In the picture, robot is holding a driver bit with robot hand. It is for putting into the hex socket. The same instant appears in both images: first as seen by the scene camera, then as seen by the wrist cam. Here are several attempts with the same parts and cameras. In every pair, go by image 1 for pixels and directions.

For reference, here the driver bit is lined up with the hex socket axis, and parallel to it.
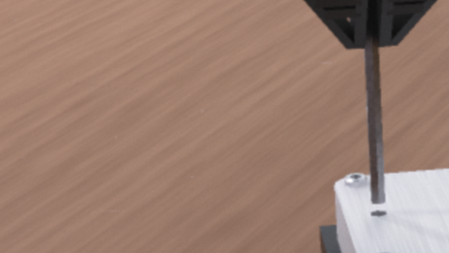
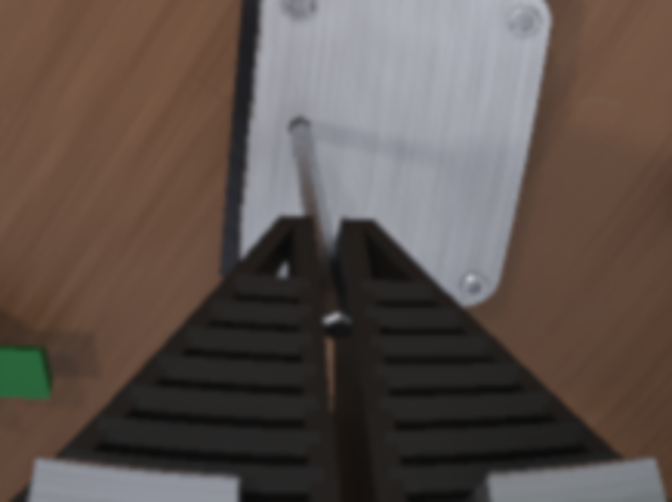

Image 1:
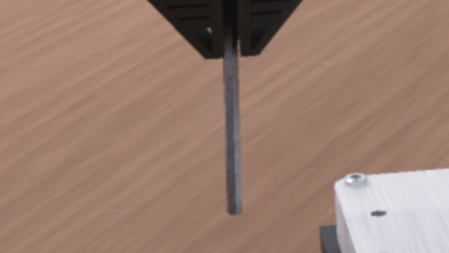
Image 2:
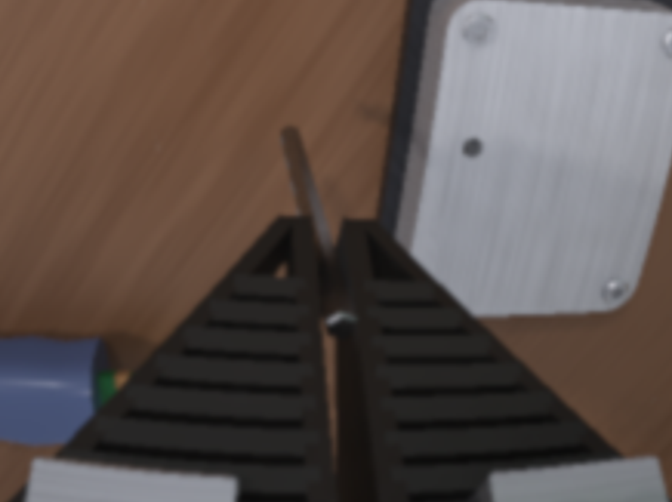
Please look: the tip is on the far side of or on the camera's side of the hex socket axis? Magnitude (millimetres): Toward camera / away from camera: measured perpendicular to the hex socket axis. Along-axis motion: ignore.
Camera's side, 0.7 mm

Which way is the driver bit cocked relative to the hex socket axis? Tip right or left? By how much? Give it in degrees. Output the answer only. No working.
Left, 2°

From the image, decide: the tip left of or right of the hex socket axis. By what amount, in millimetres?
Left, 34.5 mm

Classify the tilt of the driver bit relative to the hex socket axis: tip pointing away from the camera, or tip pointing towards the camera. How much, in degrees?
Towards, 1°

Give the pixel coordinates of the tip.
[234, 213]

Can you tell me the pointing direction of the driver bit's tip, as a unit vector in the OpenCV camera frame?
[0.01, 0.96, 0.30]

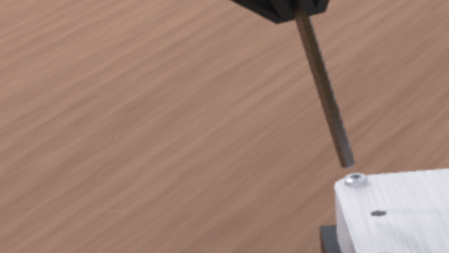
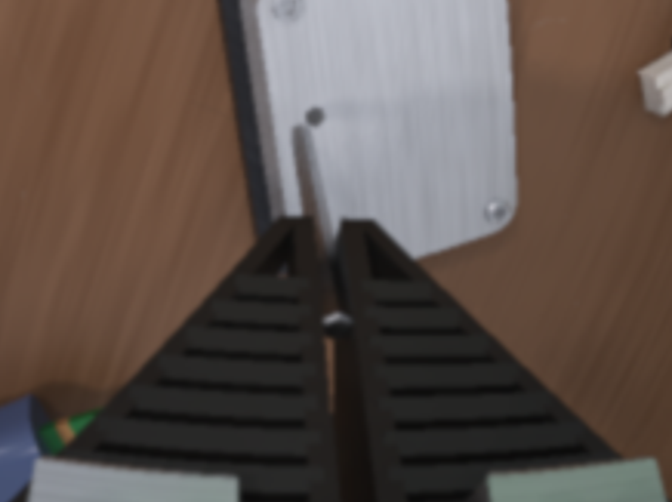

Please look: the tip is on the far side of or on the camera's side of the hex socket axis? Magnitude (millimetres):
Far side, 1.6 mm

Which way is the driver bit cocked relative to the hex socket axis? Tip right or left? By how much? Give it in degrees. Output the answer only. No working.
Right, 14°

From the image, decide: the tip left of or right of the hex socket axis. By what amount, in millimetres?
Left, 6.6 mm

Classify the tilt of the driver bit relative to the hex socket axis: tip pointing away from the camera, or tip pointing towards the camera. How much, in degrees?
Away, 2°

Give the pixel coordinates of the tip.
[348, 165]

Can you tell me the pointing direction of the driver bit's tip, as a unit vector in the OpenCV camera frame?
[0.28, 0.90, 0.33]

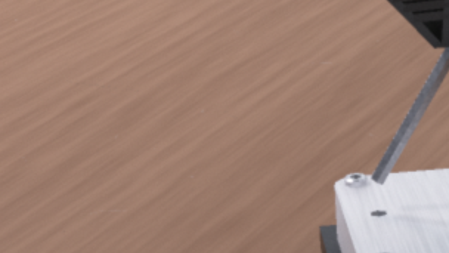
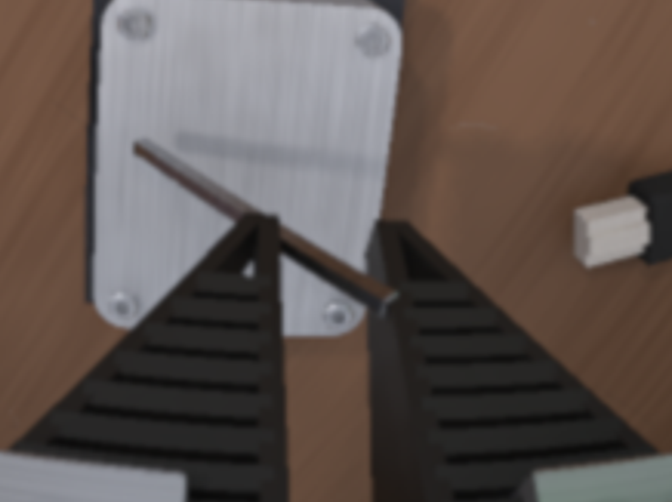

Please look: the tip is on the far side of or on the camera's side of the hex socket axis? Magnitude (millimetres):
Far side, 3.0 mm

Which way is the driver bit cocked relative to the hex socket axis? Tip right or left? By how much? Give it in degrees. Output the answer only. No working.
Left, 32°

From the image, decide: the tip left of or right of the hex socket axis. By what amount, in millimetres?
Left, 0.1 mm

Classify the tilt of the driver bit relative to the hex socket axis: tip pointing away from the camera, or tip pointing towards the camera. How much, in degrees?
Towards, 4°

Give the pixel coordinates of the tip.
[376, 181]

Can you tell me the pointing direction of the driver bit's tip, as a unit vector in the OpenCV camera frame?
[-0.48, 0.85, 0.21]

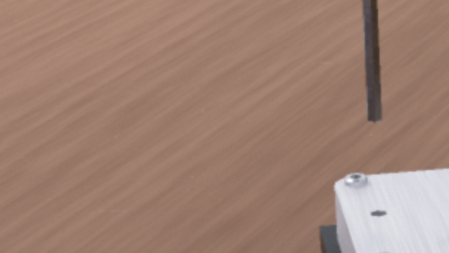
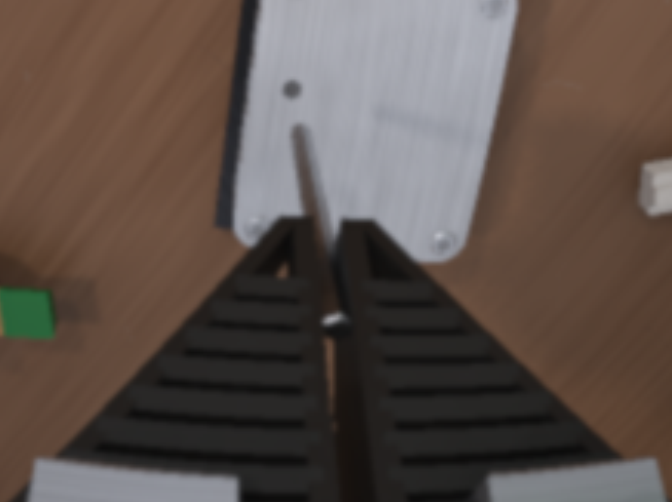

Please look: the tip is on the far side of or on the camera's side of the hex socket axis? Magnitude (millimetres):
Far side, 0.1 mm

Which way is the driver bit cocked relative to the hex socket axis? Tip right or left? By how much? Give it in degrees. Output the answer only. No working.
0°

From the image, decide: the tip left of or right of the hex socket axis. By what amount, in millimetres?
0.0 mm

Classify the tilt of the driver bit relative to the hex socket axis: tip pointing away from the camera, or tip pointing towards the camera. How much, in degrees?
0°

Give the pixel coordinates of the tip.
[374, 120]

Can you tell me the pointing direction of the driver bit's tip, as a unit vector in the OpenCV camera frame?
[0.05, 0.95, 0.31]

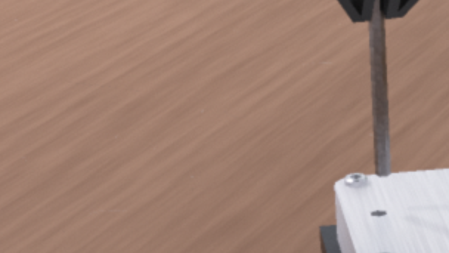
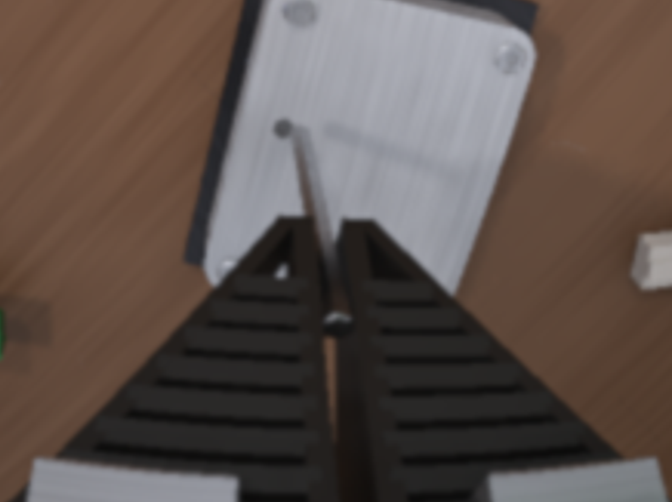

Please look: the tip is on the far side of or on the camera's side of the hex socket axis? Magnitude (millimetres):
Far side, 3.0 mm

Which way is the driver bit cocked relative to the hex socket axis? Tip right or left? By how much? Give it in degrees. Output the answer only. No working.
0°

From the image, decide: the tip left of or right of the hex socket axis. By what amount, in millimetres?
Right, 1.5 mm

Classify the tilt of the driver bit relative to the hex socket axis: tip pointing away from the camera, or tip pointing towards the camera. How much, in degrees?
0°

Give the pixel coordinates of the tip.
[383, 175]

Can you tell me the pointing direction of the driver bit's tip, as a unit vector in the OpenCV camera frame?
[0.05, 0.95, 0.31]
